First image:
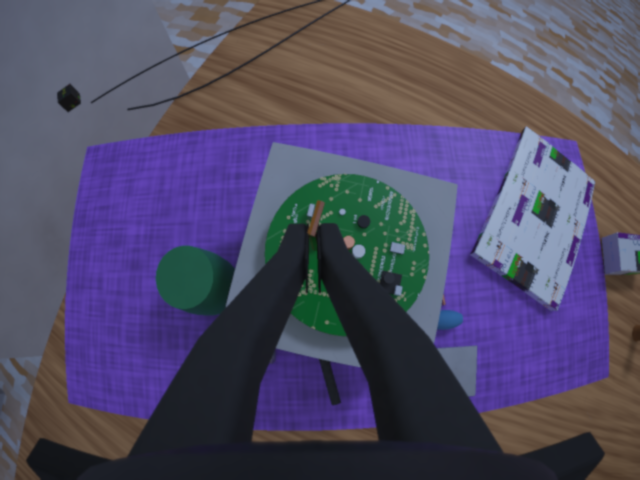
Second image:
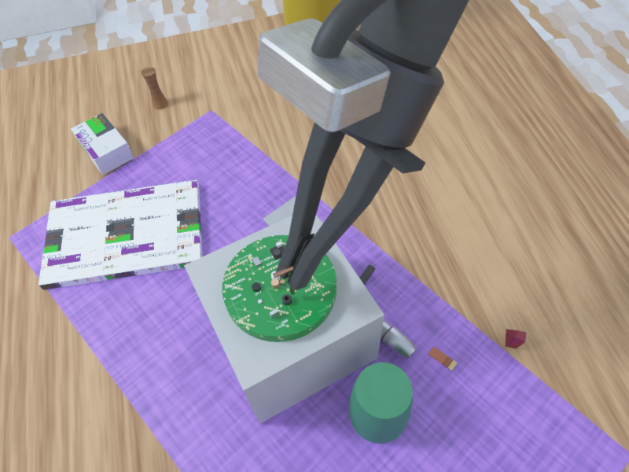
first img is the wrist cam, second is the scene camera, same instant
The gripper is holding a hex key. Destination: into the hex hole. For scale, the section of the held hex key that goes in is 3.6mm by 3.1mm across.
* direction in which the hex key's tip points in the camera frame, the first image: [0.02, 0.20, 0.98]
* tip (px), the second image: (292,292)
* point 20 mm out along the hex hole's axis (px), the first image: (317,228)
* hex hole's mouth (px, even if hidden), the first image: (317,238)
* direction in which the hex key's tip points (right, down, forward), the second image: [0.01, 0.54, 0.84]
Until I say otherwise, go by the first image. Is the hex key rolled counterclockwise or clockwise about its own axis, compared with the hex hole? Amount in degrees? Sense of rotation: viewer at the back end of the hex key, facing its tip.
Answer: Unclear from this view: probably between 17 deg clockwise and 17 deg counterclockwise. A closer look or another angle would help.
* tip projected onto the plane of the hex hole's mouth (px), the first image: (315,248)
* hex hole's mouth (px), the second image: (286,298)
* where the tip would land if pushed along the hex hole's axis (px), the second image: (292,294)
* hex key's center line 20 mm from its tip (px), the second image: (291,280)
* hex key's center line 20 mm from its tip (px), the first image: (313,239)
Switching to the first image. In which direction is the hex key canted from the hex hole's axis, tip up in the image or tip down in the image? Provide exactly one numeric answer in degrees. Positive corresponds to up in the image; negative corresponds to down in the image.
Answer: 1
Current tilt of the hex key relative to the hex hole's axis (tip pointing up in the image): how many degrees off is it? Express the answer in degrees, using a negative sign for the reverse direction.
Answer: 1
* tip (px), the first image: (315,248)
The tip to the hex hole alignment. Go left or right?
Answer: right
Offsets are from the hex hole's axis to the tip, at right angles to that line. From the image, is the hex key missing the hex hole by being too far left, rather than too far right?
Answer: Yes
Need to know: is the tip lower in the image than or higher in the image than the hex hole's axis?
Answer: lower
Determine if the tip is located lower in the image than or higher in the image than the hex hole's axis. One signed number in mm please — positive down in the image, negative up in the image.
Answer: 5
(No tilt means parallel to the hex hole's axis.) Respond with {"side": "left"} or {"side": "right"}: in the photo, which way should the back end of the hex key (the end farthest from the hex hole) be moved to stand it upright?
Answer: {"side": "right"}
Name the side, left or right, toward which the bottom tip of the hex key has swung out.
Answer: right
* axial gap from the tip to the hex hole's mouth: 2 mm
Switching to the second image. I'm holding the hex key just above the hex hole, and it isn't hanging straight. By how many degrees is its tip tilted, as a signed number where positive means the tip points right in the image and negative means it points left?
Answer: -2°
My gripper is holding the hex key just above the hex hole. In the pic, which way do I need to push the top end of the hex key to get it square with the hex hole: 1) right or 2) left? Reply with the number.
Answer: 2
